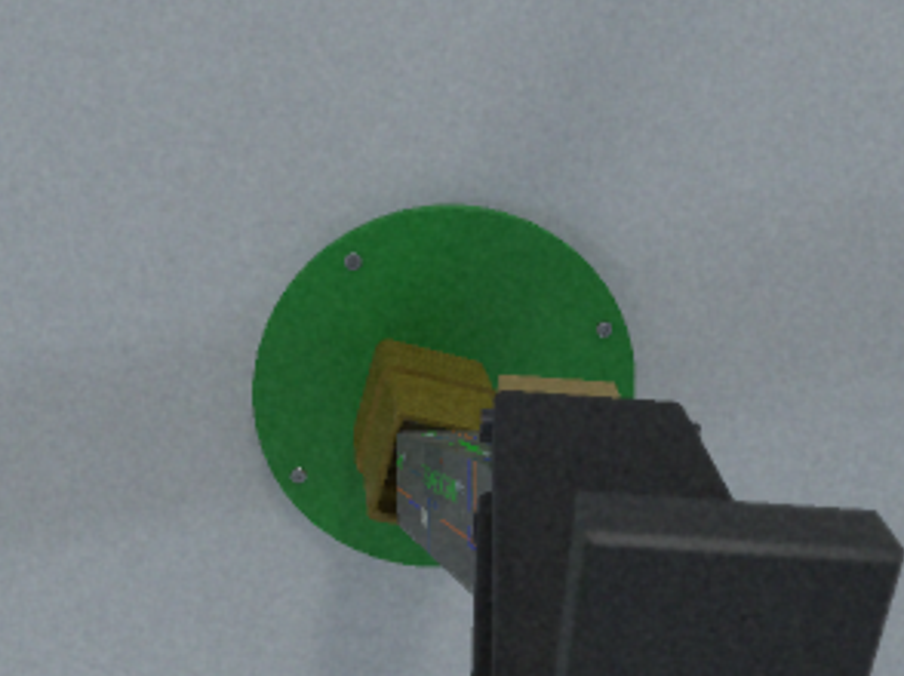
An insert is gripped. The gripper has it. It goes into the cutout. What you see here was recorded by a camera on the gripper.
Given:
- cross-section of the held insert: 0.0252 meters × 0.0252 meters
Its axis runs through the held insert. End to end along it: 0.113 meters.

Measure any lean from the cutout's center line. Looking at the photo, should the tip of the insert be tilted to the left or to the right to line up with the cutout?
To the right.
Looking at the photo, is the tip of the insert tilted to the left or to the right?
To the left.
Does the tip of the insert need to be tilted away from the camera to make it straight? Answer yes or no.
no
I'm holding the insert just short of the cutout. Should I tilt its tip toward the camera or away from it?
Toward the camera.
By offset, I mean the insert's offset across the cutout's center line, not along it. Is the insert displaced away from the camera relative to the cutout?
No
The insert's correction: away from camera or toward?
Away from the camera.
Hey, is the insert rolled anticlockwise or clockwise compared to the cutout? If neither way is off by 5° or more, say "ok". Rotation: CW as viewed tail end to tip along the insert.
Anticlockwise
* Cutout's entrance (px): (438, 478)
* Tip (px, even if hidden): (441, 477)
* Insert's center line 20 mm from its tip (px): (457, 484)
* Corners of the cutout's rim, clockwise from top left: (402, 421), (501, 443), (472, 531), (376, 512)
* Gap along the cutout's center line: 5.0 mm
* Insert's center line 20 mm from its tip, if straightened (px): (450, 510)
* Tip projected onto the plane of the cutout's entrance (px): (439, 469)
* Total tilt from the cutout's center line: 20°
